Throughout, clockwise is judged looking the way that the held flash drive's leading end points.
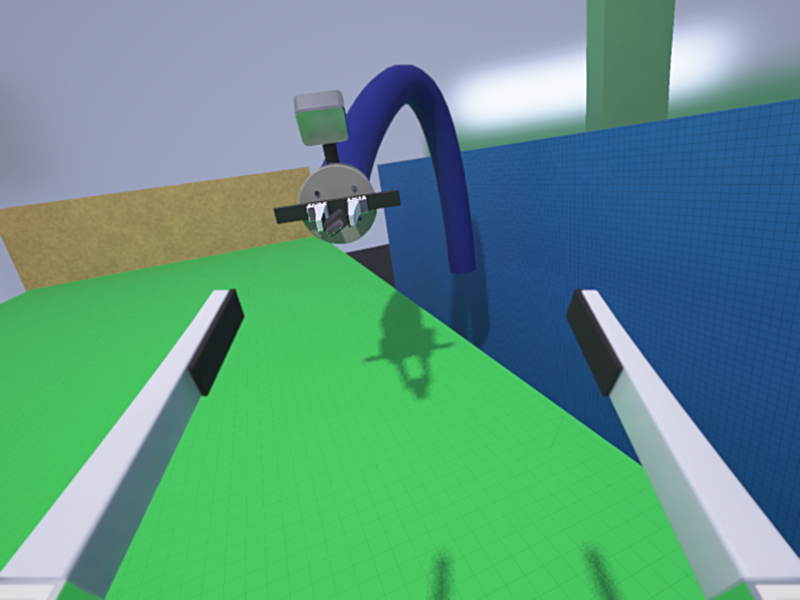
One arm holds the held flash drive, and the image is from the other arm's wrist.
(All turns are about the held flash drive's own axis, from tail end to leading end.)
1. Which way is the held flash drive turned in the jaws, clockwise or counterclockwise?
clockwise
